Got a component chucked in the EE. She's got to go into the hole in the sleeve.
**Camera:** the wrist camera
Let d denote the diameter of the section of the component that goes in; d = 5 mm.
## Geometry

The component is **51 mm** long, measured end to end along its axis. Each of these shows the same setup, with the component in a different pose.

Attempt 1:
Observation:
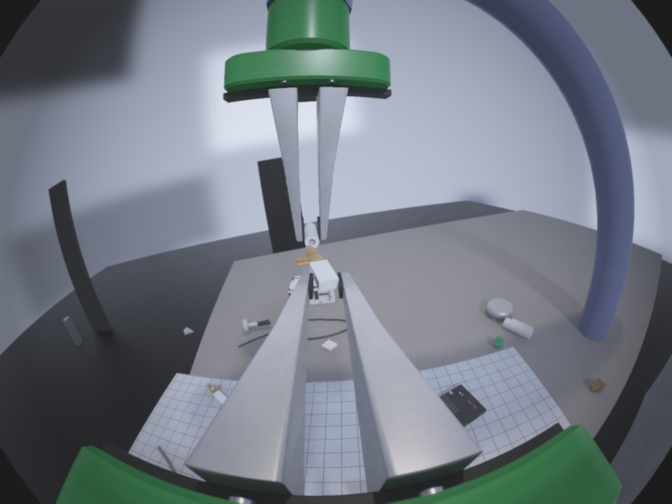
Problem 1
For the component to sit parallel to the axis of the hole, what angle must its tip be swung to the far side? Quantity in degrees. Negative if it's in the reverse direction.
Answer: +5
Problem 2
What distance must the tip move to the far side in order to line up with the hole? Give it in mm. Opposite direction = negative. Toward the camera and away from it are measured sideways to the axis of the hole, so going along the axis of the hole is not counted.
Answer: +0.5
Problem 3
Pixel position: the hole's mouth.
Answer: [312, 242]
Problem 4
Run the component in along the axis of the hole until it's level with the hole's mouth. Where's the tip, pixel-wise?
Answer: [308, 242]

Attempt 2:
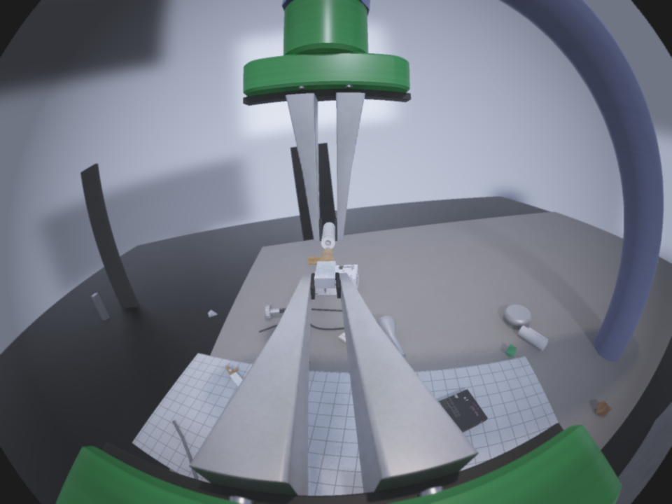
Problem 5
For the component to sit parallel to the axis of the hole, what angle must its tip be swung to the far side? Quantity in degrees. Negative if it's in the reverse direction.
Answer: -3
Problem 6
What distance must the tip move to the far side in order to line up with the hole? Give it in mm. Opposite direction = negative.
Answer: +2.3
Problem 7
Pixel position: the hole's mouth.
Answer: [328, 243]
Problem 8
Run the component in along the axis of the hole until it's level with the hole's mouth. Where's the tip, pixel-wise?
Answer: [328, 240]

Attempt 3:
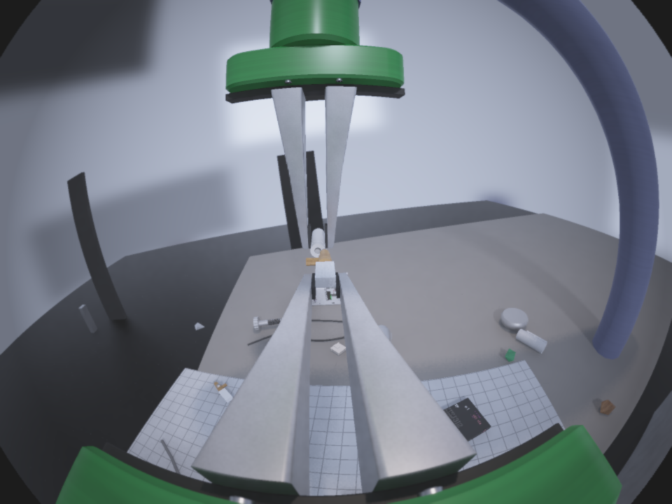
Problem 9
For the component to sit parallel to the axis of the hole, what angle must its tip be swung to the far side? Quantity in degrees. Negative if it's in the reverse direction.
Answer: -3
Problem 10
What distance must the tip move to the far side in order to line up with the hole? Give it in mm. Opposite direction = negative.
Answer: -0.2
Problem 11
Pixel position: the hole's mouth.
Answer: [317, 250]
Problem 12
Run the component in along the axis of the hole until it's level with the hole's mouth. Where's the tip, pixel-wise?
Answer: [324, 251]

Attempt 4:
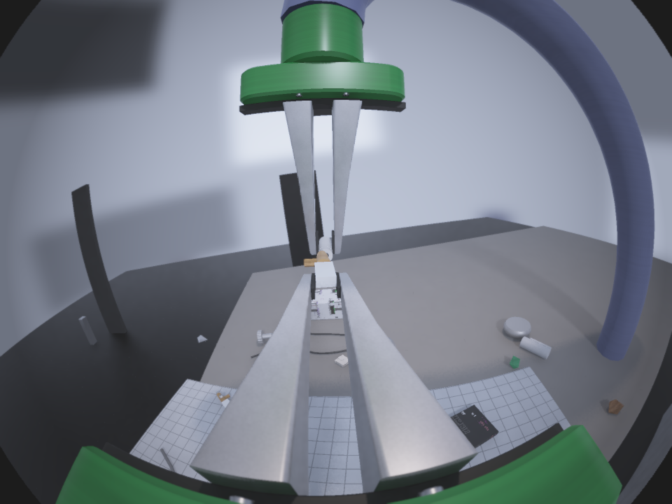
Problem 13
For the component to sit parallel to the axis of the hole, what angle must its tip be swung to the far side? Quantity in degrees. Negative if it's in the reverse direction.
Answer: 0
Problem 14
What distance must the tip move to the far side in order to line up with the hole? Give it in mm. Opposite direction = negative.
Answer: +4.4
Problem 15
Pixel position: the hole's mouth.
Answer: [325, 255]
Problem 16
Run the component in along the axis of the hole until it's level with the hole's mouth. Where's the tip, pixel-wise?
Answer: [321, 250]

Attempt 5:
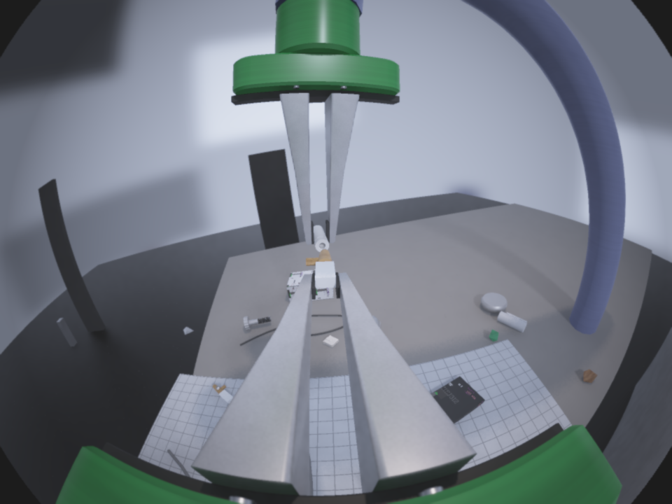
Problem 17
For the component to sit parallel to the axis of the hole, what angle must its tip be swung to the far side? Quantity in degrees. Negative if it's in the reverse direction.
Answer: -6
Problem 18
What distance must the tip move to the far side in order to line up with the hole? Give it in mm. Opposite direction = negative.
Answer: +1.3
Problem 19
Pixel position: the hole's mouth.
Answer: [322, 245]
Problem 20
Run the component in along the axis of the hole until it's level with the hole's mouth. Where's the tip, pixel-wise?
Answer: [322, 244]

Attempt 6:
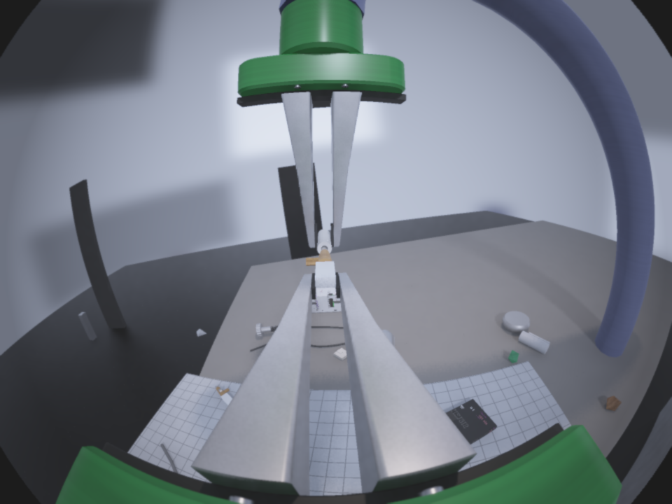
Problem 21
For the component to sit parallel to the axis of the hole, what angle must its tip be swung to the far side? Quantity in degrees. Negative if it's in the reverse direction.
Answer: 0
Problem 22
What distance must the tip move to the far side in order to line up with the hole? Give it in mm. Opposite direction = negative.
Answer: 0.0
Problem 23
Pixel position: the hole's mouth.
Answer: [324, 248]
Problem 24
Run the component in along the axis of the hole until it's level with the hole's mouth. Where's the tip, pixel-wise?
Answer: [324, 248]

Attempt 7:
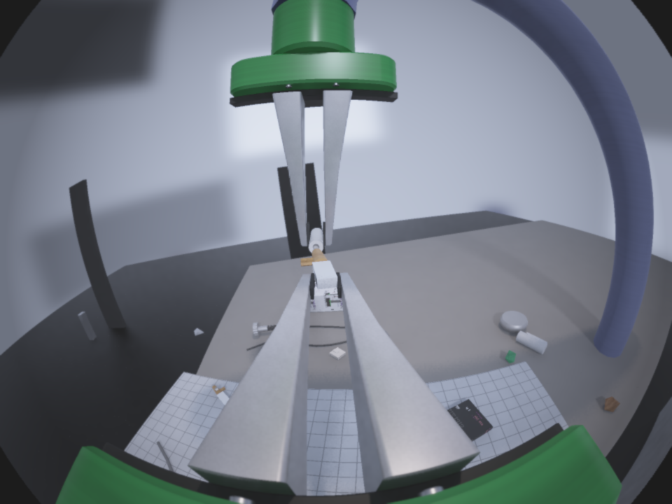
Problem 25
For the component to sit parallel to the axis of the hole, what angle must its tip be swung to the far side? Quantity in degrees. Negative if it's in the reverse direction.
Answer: +1
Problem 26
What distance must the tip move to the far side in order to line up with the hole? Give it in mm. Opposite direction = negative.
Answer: +0.1
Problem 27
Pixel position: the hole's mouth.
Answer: [316, 247]
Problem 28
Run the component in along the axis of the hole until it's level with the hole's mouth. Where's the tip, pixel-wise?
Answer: [316, 247]

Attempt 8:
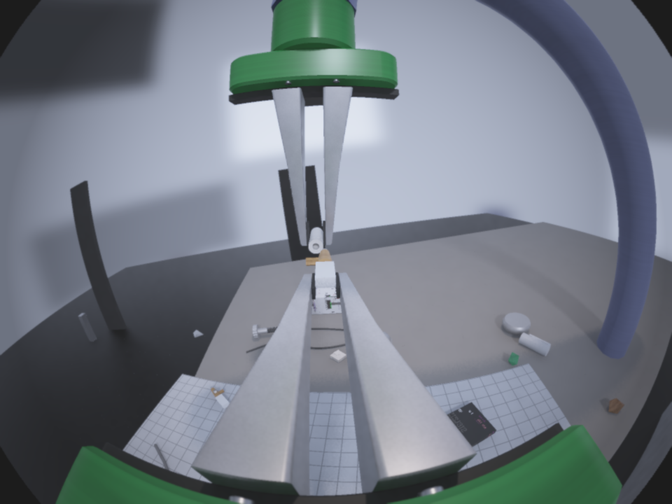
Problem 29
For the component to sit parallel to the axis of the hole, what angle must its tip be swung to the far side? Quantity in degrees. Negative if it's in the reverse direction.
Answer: +1
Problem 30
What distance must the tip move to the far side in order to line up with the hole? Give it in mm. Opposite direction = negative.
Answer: -2.7
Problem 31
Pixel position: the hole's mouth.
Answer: [315, 246]
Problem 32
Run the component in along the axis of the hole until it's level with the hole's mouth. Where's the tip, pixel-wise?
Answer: [324, 250]
